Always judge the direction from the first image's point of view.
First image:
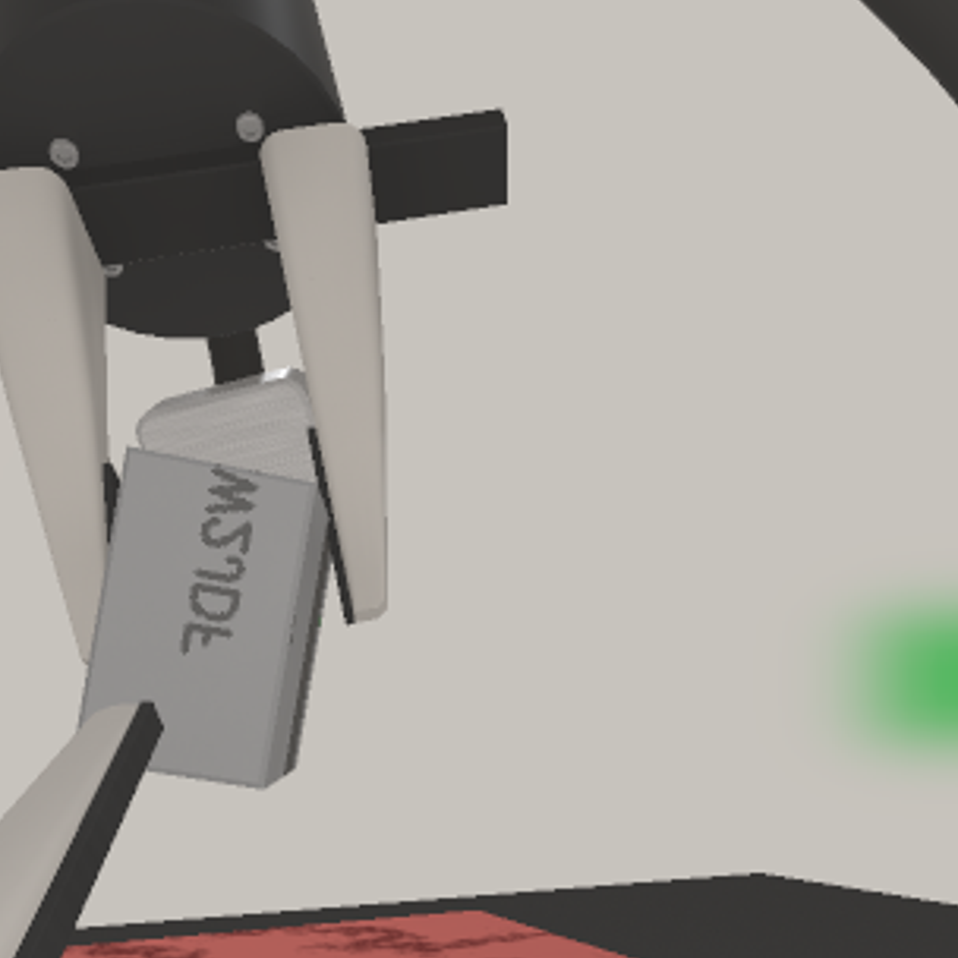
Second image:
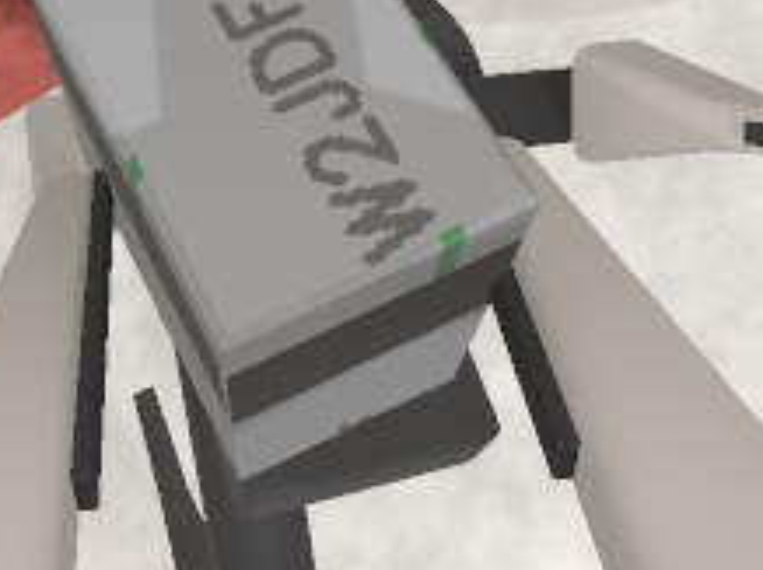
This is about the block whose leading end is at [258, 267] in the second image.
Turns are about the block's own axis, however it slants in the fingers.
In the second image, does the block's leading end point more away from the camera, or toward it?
Away
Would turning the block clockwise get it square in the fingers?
No
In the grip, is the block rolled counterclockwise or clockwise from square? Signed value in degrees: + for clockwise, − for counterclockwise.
22
